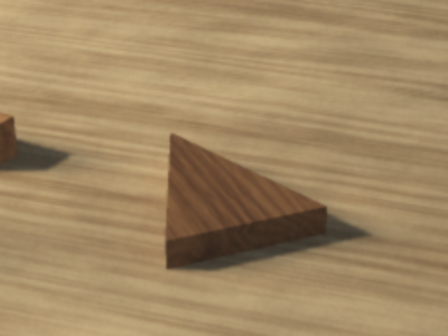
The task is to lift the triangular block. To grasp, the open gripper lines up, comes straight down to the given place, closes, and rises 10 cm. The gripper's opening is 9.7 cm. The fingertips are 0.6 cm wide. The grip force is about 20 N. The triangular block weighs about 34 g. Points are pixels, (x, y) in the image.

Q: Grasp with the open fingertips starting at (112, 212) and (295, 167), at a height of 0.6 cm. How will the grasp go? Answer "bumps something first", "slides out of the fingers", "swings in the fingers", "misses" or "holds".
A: holds
